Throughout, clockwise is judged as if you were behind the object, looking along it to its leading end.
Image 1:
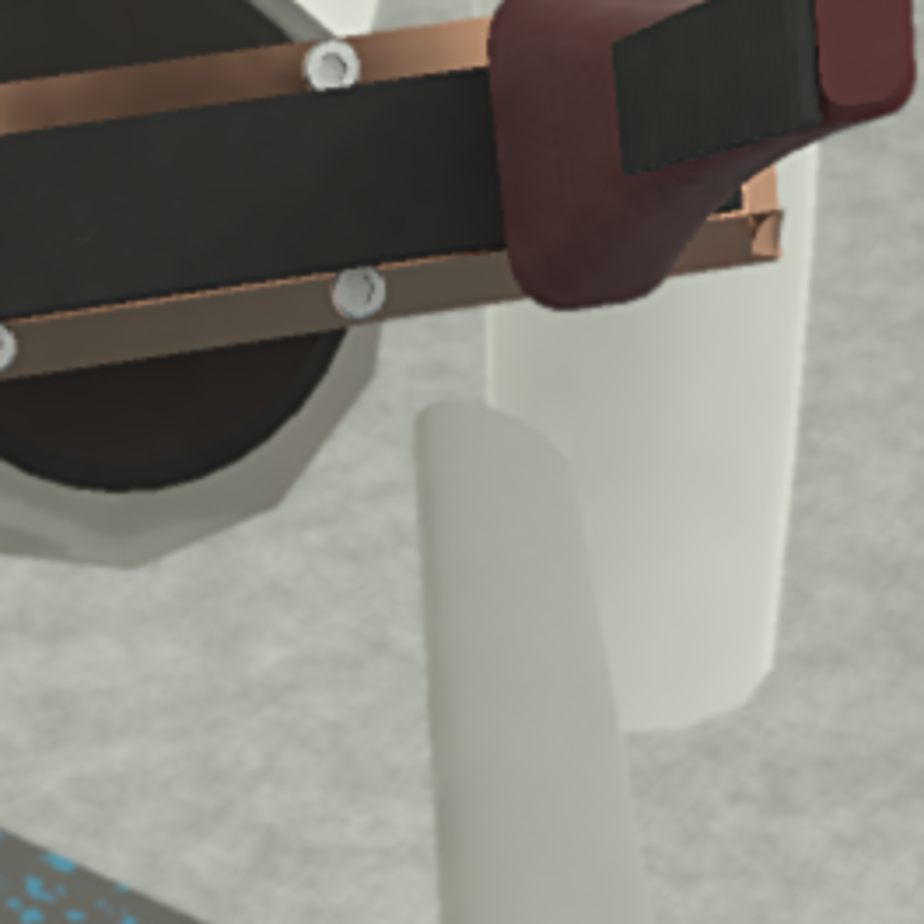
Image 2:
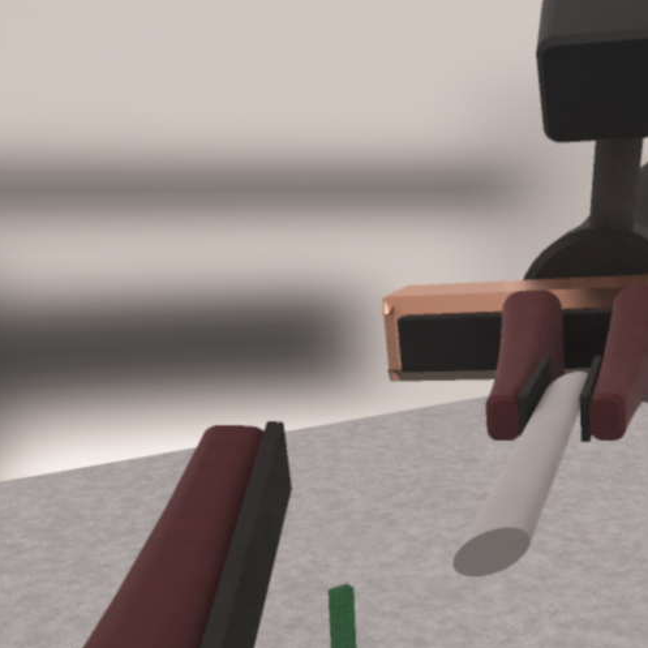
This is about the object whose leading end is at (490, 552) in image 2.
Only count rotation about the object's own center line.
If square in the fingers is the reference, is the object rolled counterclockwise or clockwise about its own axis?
clockwise
